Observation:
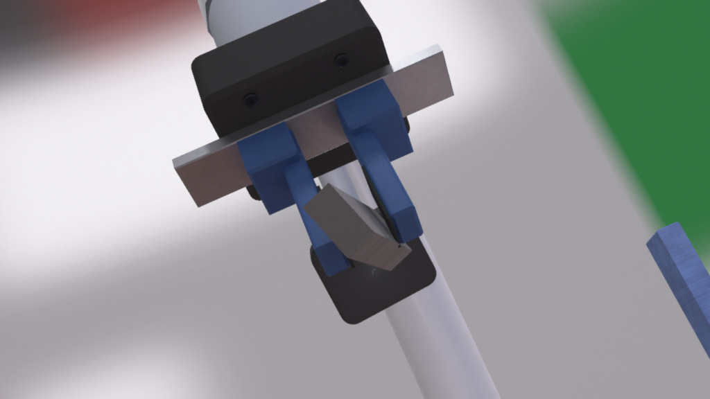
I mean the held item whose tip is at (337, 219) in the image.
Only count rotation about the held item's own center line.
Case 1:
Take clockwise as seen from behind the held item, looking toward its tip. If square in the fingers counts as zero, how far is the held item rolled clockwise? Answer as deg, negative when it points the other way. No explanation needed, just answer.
18.0
